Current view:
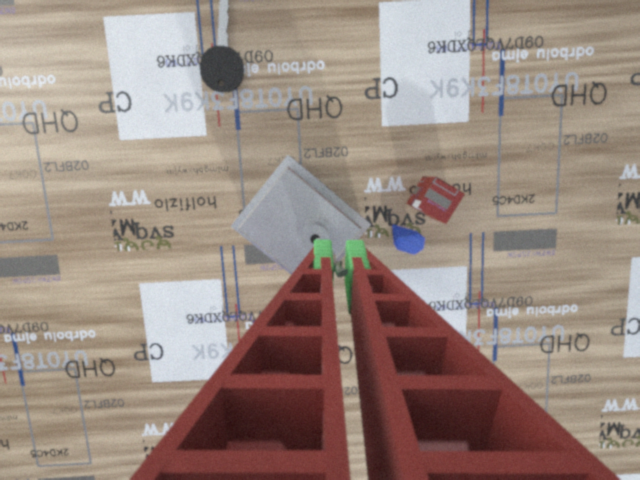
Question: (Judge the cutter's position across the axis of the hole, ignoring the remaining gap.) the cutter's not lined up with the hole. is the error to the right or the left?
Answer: to the right
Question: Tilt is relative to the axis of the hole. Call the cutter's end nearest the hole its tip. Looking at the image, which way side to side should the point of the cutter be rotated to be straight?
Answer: Right
